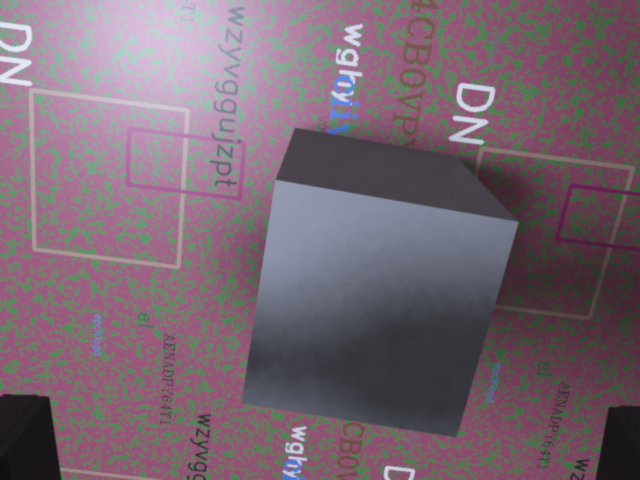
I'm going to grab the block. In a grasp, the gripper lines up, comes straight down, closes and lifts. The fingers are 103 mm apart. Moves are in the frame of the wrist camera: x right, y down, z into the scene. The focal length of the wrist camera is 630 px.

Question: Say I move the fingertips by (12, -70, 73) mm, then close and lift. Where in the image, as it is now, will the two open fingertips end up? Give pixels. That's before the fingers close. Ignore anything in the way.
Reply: (196, 137) and (534, 141)

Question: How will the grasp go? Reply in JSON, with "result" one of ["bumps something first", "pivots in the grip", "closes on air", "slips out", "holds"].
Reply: {"result": "slips out"}

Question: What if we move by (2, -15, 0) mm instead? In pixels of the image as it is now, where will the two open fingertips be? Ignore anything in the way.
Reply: (68, 361) and (611, 370)

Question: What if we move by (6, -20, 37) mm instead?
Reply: (144, 313) and (557, 319)
